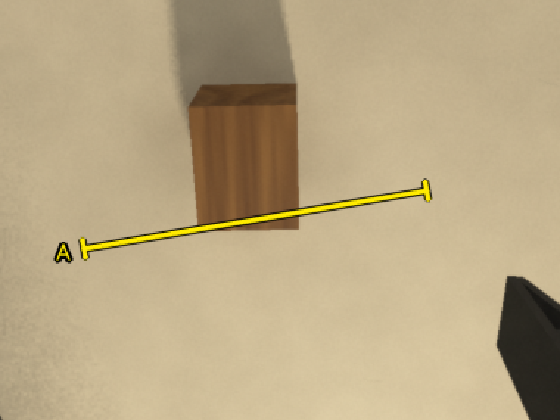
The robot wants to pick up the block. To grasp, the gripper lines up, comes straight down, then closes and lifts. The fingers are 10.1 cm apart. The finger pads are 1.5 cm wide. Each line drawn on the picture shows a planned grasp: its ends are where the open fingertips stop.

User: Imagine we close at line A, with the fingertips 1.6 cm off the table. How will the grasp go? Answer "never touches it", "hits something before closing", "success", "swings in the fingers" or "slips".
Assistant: success
